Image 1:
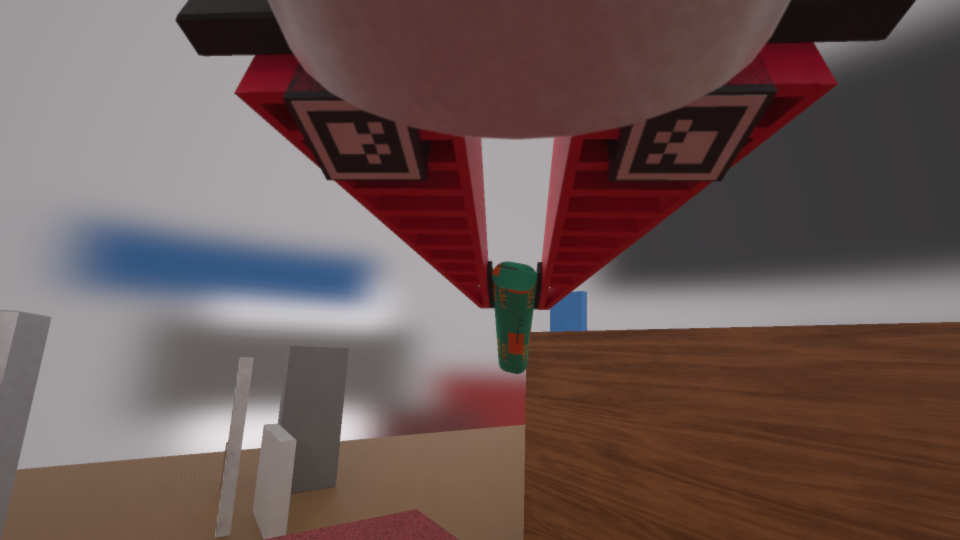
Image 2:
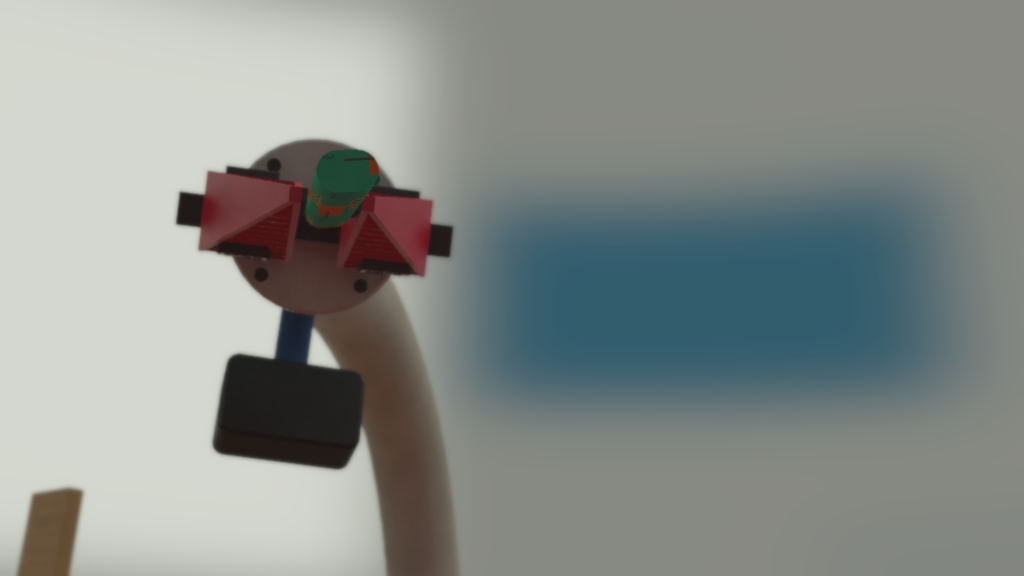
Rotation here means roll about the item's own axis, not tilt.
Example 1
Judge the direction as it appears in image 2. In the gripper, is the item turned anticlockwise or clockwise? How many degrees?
11° anticlockwise
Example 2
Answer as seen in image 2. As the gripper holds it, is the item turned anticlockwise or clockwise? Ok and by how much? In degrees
11° anticlockwise
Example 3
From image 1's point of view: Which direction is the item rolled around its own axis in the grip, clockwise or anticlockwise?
Clockwise
